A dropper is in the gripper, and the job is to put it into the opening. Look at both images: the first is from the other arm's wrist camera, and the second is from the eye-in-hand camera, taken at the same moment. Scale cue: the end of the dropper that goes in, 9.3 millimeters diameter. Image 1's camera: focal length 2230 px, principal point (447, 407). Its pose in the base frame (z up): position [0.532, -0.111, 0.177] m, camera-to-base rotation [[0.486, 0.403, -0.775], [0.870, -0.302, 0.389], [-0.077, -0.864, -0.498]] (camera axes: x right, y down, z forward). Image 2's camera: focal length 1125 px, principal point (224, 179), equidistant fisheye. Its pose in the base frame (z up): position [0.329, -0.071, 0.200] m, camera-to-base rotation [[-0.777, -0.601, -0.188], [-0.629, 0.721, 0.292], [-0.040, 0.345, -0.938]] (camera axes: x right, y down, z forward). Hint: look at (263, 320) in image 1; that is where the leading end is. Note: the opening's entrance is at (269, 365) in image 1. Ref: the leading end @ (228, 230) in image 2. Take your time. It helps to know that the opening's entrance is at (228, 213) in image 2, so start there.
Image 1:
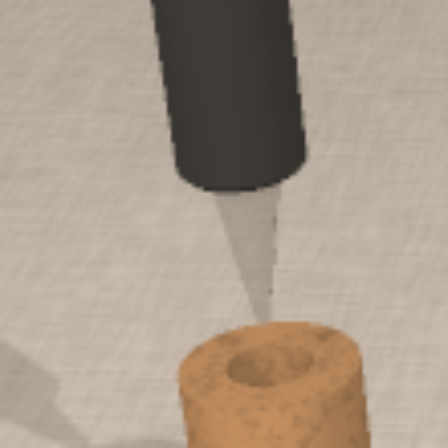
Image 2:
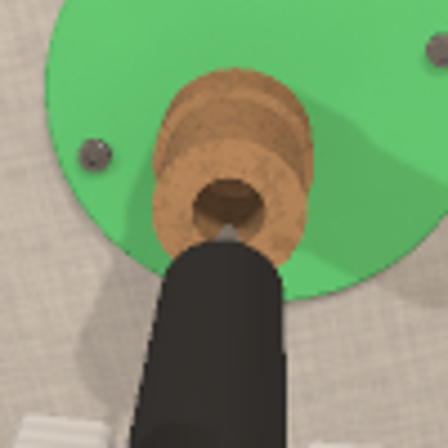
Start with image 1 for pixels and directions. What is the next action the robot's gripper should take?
It's lined up and straight, so slide it straight in.
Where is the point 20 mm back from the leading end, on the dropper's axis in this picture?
(244, 178)
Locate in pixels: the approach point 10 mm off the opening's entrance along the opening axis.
(260, 297)
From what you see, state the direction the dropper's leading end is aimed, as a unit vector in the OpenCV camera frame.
[0.08, 0.86, 0.50]
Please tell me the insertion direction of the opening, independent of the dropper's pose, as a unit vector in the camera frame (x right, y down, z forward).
[0.08, 0.86, 0.50]
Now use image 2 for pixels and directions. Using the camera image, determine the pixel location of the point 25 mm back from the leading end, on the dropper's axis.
(221, 305)
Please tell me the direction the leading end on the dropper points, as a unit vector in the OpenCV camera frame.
[0.04, -0.35, 0.94]
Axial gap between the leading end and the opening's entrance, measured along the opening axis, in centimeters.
0.65 cm
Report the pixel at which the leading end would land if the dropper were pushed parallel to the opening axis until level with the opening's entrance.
(229, 214)
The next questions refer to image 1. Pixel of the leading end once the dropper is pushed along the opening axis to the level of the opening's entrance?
(269, 364)
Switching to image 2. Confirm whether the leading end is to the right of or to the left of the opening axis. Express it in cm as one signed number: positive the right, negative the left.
0.02
